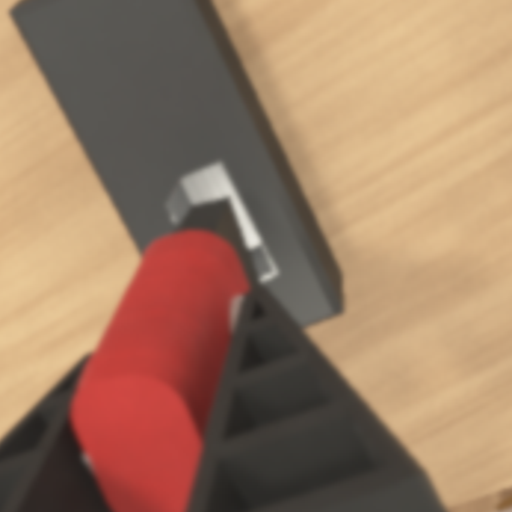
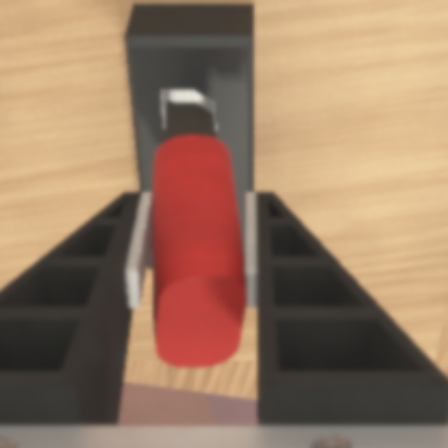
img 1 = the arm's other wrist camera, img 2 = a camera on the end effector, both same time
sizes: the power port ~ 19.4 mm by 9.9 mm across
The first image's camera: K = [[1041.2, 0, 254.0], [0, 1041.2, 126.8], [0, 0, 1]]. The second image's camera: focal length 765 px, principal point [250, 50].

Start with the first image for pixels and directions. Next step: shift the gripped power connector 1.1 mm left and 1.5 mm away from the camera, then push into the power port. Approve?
Not yet. That move goes the wrong way. Swing the gripped power connector's back end 6° right and 3° toward the camera, pivoting on its leading end. Turn it 6° counterclockwise, as seen from its back end. Move the gripped power connector 1.1 mm left and 1.5 mm toward the camera. Then push it straight in.
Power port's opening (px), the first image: [217, 230]
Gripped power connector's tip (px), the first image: [221, 258]
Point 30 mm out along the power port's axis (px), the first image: [198, 340]
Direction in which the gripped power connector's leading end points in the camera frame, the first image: [0.15, -0.38, 0.91]
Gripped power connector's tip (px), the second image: [187, 139]
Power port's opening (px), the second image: [189, 129]
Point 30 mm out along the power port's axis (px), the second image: [178, 240]
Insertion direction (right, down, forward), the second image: [0.00, -0.53, 0.85]
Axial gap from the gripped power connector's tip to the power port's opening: 5.5 mm
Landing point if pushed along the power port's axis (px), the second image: [189, 122]
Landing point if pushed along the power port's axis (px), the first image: [223, 241]
